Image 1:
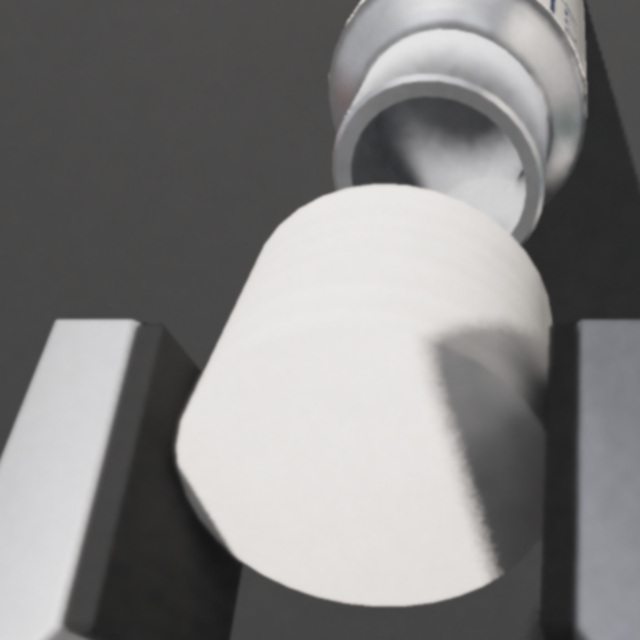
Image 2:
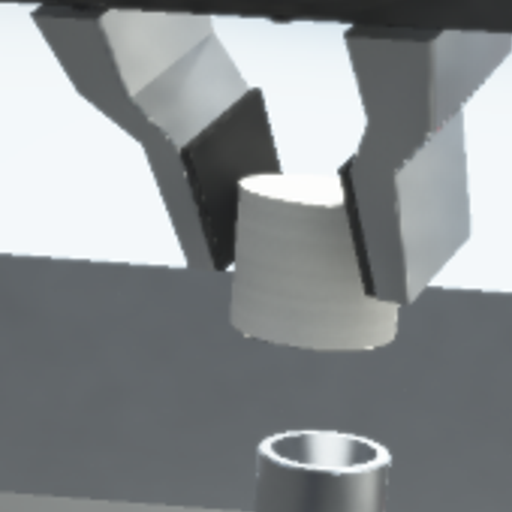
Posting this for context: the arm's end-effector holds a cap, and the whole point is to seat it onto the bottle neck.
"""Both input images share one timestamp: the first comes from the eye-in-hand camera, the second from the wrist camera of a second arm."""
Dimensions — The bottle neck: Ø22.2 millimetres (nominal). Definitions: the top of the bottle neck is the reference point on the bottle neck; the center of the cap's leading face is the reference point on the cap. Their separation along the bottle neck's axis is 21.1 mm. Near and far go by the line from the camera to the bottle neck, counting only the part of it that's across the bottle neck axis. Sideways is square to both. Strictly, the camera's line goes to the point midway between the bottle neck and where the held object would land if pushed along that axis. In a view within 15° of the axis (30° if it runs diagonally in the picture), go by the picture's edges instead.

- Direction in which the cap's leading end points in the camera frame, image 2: [-0.09, 0.91, 0.40]
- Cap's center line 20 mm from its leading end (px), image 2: (324, 203)
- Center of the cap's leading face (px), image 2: (312, 328)
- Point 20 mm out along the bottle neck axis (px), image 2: (332, 332)
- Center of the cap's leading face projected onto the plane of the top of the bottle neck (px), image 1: (432, 222)
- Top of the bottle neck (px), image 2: (324, 449)
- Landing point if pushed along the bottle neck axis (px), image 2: (303, 453)

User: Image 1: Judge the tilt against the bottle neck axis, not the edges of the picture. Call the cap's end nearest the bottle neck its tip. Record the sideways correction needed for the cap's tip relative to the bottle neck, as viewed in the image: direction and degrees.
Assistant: Right, 2°
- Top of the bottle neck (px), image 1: (439, 184)
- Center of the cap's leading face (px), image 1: (404, 324)
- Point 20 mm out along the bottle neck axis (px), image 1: (413, 276)

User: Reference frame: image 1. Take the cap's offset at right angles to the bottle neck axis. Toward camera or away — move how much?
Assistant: 4 mm toward the camera.

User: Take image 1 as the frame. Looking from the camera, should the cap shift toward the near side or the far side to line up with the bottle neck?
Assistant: Near side
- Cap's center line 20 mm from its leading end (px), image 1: (376, 466)

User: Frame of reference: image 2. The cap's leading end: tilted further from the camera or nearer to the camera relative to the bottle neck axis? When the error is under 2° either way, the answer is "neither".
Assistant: neither

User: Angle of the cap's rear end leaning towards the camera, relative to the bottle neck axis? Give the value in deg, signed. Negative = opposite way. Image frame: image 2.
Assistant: 2

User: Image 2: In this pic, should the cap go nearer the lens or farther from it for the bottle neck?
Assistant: Farther
